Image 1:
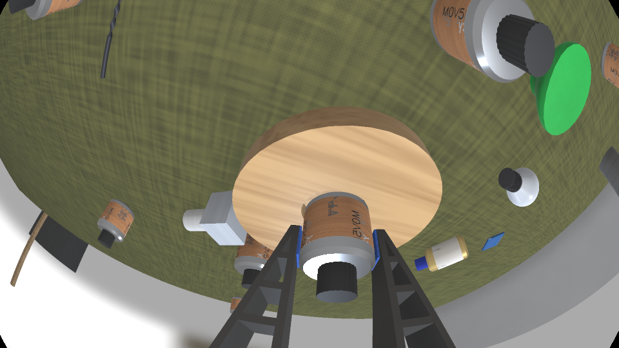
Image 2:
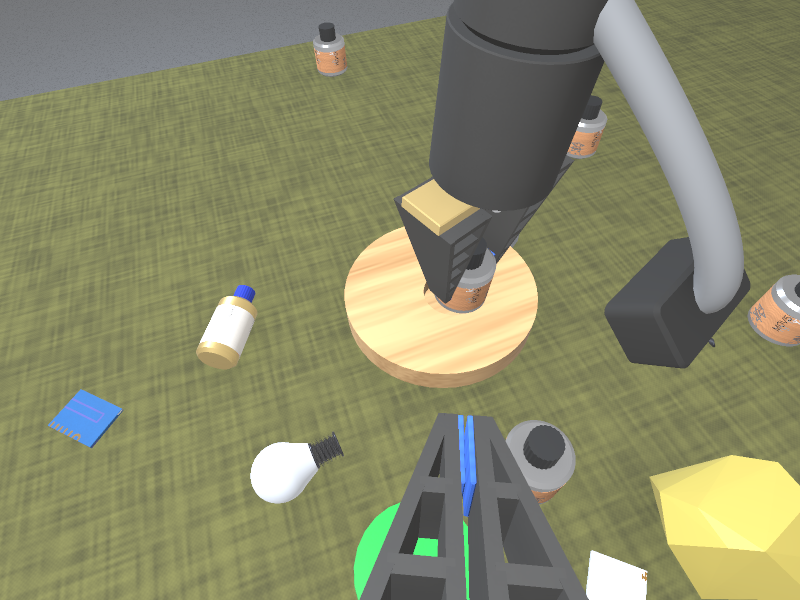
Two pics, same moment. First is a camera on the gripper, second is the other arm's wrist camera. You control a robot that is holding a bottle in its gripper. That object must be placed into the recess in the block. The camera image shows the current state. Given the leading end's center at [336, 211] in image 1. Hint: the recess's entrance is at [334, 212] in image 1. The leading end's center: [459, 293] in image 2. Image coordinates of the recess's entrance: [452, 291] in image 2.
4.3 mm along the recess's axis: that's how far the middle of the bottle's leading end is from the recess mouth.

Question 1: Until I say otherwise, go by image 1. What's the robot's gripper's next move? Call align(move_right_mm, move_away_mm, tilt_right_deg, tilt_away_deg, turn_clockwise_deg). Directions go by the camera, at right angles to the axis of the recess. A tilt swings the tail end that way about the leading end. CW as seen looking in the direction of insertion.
align(-1.3, 6.0, 2, 4, 0)
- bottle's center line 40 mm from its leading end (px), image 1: [336, 287]
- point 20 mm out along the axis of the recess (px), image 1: [335, 245]
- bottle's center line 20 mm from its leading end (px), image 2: [464, 272]
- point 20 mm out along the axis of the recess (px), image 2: [454, 270]
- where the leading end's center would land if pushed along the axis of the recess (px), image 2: [458, 297]
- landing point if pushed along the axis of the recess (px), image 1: [336, 205]
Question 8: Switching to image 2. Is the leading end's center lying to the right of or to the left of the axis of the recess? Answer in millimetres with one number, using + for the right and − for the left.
4.5
